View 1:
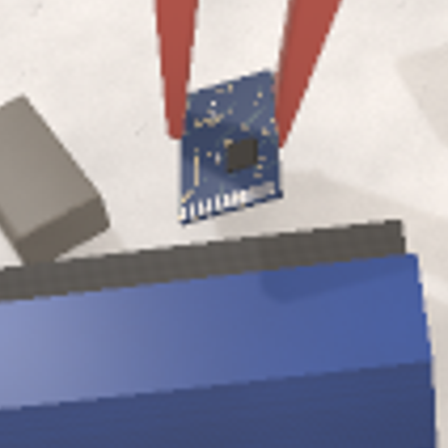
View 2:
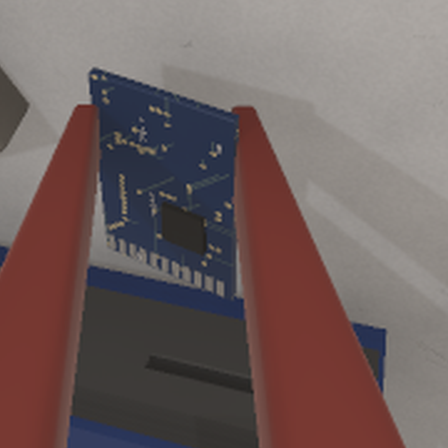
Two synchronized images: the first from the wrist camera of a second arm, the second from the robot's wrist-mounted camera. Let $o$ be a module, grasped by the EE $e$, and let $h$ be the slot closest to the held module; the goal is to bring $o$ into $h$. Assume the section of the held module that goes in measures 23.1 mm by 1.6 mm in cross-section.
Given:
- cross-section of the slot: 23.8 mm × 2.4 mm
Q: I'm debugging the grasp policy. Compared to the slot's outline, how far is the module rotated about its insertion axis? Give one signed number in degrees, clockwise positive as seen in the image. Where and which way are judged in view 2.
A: 13°
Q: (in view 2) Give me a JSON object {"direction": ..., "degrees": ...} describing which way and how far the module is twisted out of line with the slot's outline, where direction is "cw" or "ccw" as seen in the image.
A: {"direction": "cw", "degrees": 13}
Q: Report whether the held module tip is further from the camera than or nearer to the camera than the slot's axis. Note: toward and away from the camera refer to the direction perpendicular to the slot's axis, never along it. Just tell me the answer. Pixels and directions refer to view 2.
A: Further
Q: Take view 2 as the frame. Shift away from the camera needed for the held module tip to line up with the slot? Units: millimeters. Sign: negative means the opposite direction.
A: -7.3
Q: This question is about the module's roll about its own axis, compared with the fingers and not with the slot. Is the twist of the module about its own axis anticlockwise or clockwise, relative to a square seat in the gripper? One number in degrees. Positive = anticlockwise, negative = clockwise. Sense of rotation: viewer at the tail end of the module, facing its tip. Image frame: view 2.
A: -27
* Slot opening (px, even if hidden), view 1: (272, 258)
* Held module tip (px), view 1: (230, 210)
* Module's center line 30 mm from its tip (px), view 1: (226, 112)
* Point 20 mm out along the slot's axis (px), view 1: (268, 185)
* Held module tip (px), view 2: (169, 270)
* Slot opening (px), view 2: (215, 376)
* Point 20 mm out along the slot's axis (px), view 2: (215, 305)
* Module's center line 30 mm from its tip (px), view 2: (163, 140)
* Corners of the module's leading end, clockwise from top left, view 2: (112, 241), (236, 294), (231, 302), (107, 248)
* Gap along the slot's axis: 18.9 mm
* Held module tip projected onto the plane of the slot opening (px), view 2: (173, 337)
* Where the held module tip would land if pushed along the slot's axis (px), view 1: (233, 279)
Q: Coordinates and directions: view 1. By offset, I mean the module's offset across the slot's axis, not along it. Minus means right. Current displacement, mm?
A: 8.2 mm
